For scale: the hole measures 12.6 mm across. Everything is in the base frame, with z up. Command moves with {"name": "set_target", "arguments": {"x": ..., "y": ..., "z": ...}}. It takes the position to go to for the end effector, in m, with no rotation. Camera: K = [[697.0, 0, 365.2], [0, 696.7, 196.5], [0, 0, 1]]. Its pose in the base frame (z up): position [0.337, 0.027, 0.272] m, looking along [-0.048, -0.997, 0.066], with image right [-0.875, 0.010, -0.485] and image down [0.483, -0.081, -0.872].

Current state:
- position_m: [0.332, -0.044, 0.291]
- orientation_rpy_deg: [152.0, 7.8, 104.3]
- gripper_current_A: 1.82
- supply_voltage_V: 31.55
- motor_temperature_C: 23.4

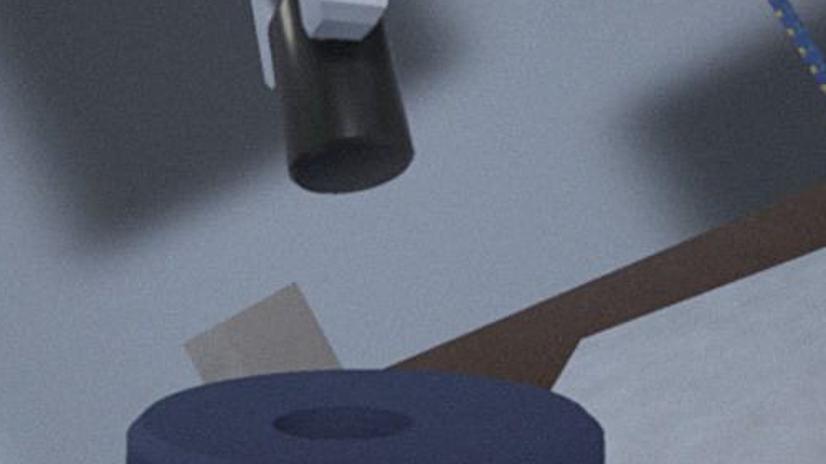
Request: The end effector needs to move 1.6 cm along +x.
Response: {"name": "set_target", "arguments": {"x": 0.348, "y": -0.044, "z": 0.291}}
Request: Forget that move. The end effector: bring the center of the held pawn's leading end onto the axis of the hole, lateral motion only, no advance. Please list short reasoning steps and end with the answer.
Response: Now at [0.332, -0.044, 0.291]
Move by [0.001, 0.002, 0.000]
x: 0.332 + 0.001 = 0.333
y: -0.044 + 0.002 = -0.042
z: 0.291 + 0.000 = 0.291
So: {"name": "set_target", "arguments": {"x": 0.333, "y": -0.042, "z": 0.291}}
